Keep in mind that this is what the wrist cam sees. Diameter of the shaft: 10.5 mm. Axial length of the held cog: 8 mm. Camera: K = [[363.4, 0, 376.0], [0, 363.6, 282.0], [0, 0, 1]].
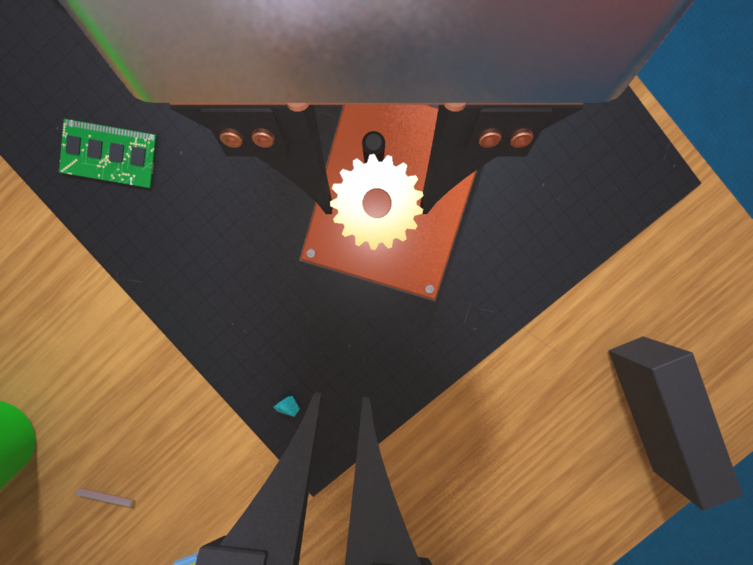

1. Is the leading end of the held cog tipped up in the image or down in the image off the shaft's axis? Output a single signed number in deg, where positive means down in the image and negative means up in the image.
-6

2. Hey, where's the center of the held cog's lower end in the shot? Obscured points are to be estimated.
x=376, y=203

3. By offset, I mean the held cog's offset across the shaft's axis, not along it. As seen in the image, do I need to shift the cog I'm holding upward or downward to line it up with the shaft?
upward

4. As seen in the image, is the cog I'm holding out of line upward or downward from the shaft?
downward

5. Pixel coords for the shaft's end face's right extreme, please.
x=381, y=142

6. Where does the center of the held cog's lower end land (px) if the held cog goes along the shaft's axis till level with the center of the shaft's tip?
x=376, y=209

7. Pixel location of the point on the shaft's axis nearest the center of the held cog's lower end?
x=373, y=125

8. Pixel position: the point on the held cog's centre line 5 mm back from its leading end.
x=376, y=203

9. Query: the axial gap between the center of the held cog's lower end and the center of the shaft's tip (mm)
21.8 mm

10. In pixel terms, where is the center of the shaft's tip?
x=373, y=142

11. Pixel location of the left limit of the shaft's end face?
x=365, y=142

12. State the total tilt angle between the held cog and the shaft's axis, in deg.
6°
